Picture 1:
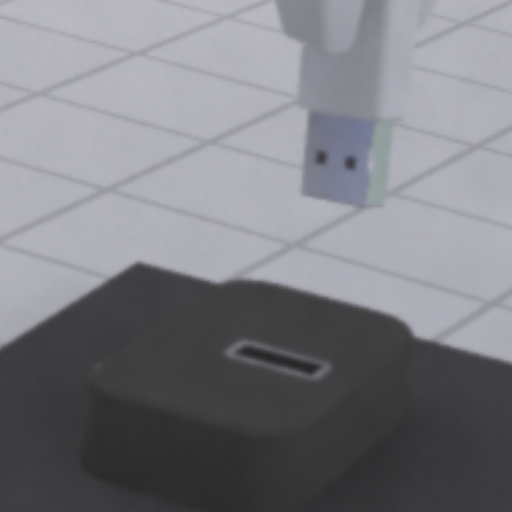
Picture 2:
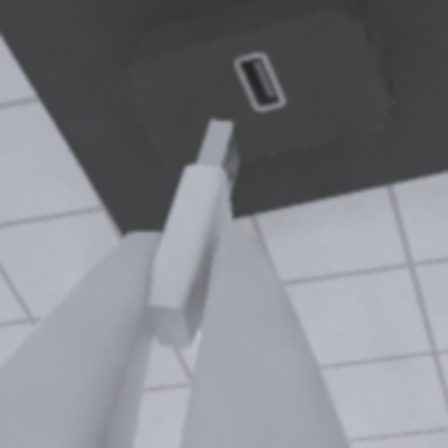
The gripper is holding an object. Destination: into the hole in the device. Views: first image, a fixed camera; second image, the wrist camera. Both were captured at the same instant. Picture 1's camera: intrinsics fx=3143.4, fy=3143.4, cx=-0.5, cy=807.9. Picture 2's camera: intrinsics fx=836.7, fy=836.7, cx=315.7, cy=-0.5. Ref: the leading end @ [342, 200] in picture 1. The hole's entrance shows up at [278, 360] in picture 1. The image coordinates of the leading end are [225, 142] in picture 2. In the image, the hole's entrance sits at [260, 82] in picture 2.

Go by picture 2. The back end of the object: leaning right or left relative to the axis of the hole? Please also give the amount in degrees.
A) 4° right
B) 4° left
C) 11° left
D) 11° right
B
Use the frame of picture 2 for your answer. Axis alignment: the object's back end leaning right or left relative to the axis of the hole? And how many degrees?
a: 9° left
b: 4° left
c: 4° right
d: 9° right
b
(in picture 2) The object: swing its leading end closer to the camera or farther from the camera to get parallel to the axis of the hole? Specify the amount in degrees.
10° farther
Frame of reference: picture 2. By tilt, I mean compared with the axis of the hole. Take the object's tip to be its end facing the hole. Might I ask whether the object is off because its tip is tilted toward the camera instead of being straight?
Yes
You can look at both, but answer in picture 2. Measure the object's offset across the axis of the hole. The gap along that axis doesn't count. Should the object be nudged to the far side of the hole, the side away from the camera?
Yes
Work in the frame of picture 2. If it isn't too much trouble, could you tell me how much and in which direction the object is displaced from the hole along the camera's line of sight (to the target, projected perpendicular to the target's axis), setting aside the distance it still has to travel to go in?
3.1 mm toward the camera
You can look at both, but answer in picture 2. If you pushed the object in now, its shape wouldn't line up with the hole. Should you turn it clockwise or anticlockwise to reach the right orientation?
Turn it anticlockwise.
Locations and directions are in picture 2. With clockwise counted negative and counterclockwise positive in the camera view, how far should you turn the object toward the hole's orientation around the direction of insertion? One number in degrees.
+18°
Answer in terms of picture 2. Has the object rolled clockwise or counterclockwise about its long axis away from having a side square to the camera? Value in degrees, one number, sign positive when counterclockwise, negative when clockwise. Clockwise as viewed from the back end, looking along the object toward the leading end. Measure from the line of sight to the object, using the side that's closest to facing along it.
16
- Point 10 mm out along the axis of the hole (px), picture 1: [287, 294]
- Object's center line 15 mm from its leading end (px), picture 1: [353, 91]
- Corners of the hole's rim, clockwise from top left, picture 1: [231, 354], [245, 343], [325, 366], [311, 376]
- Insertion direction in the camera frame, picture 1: [-0.09, 0.86, 0.50]
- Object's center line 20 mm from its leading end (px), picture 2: [198, 231]
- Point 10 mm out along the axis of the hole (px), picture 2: [255, 111]
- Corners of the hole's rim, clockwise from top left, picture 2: [238, 62], [261, 56], [280, 102], [259, 107]
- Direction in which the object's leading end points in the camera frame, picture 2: [0.14, -0.62, 0.77]
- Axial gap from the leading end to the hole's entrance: 24.5 mm
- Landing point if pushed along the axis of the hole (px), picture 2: [239, 67]
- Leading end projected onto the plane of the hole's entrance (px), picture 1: [317, 363]
